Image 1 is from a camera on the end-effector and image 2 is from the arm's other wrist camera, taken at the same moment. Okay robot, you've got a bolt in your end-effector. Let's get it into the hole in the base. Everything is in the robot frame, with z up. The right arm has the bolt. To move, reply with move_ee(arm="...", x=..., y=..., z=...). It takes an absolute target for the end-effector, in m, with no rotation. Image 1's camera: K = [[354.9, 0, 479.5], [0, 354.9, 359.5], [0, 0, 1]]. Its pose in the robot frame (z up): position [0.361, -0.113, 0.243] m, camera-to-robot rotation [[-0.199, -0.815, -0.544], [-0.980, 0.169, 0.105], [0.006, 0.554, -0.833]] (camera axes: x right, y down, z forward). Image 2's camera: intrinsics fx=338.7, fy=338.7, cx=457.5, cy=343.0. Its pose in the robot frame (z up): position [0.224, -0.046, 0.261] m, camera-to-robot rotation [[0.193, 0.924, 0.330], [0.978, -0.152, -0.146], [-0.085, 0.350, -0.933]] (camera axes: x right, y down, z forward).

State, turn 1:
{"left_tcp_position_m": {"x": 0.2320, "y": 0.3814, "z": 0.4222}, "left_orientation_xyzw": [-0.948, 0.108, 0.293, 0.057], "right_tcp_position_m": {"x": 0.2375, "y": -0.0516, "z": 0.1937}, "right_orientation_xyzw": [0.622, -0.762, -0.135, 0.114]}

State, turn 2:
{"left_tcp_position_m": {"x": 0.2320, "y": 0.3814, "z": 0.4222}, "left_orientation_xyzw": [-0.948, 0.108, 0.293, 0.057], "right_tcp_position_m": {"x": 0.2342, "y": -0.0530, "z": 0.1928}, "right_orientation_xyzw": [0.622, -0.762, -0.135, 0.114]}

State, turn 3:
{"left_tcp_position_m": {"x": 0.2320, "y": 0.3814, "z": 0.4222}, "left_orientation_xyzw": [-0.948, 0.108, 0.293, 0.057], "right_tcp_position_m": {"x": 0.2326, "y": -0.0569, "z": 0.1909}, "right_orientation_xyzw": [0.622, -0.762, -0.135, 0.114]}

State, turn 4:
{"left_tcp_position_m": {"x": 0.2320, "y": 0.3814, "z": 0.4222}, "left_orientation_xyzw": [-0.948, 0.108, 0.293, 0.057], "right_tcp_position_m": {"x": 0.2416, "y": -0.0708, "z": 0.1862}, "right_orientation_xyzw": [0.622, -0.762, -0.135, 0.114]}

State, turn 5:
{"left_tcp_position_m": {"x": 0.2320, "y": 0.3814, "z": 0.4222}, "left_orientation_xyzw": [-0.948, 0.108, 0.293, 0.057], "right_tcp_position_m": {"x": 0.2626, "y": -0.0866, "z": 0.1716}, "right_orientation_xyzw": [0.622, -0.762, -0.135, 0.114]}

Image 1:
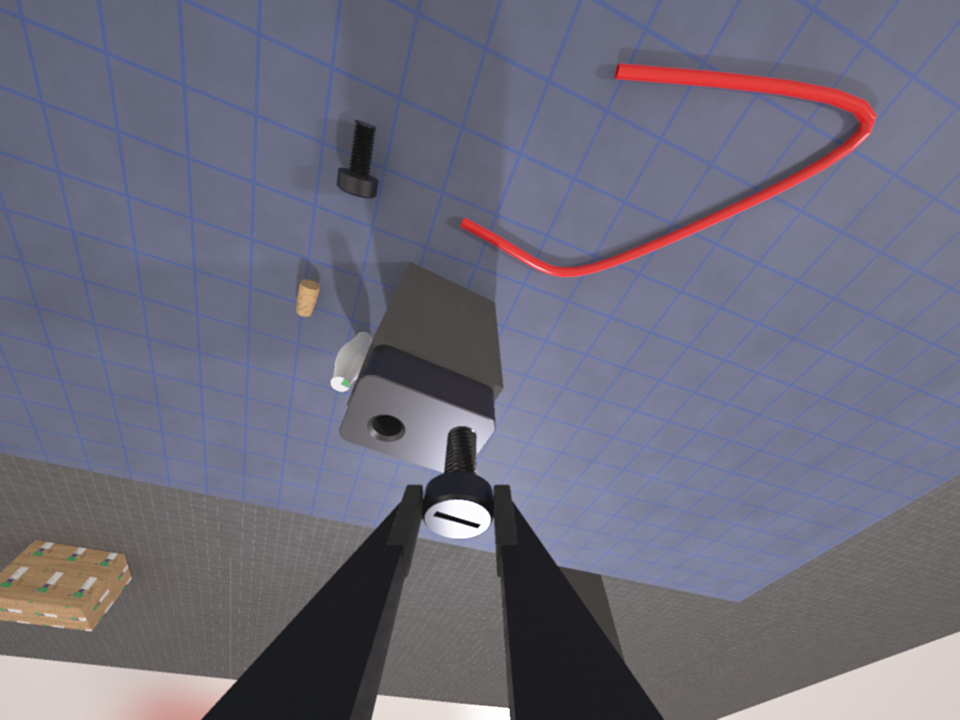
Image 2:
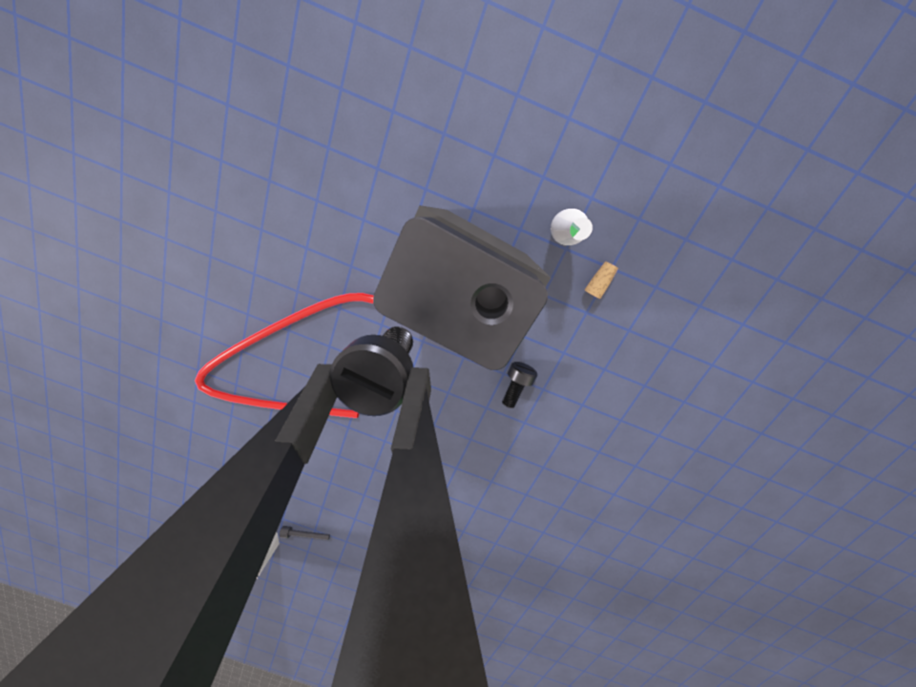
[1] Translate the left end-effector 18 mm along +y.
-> move_ee(arm="left", x=0.2320, y=0.3994, z=0.4222)

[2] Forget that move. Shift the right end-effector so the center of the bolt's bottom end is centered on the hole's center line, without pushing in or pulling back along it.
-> move_ee(arm="right", x=0.2587, y=-0.0501, z=0.1716)

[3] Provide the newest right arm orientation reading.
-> [0.622, -0.762, -0.135, 0.114]
